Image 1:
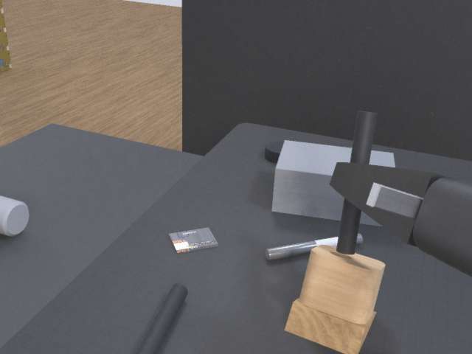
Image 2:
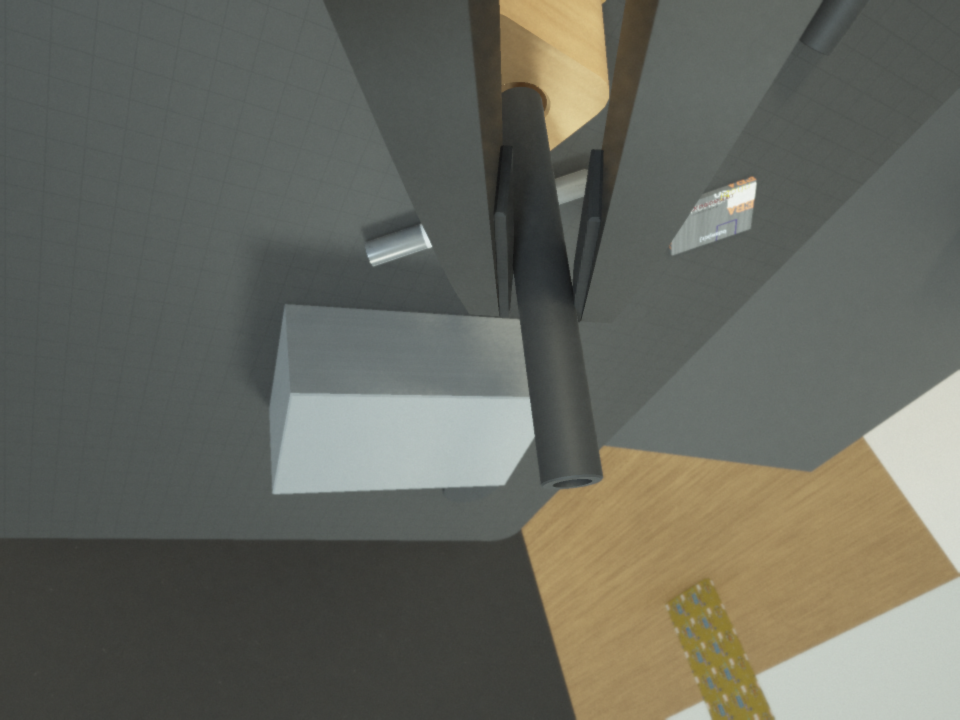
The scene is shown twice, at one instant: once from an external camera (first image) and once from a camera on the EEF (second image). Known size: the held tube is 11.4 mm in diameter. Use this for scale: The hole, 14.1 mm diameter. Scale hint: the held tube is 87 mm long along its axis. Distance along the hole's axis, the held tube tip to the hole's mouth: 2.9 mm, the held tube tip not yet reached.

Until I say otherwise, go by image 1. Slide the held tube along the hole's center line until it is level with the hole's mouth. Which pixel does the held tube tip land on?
[344, 256]
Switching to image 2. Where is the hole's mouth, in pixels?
[516, 106]
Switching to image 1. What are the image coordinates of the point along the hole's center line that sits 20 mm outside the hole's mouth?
[349, 223]
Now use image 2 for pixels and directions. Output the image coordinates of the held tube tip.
[517, 105]
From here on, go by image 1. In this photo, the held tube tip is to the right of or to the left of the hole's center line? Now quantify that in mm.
Right, 1.8 mm
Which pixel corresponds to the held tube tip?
[345, 252]
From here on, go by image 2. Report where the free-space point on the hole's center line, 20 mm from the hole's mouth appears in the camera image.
[518, 177]
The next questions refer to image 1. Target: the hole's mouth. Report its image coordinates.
[341, 254]
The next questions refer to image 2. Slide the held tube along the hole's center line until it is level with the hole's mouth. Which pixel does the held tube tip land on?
[517, 95]
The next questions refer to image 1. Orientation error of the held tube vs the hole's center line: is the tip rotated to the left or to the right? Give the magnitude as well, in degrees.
Right, 4.9 degrees
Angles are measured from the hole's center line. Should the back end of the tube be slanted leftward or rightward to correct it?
It should be slanted rightward.
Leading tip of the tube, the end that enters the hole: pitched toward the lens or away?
Away
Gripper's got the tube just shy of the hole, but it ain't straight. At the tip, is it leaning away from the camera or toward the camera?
Away
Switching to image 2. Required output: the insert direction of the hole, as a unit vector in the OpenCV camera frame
[0.00, -0.93, 0.36]
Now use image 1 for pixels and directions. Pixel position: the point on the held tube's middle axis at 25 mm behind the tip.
[351, 212]
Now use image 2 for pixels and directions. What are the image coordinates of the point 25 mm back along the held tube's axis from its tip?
[530, 197]
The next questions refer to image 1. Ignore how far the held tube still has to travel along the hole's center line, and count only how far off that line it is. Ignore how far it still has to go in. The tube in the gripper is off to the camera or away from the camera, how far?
To the camera, 3.2 mm.
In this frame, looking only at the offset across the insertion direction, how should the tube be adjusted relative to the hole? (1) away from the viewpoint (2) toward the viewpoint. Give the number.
1
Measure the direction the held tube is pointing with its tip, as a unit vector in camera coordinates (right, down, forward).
[-0.12, 0.98, 0.14]
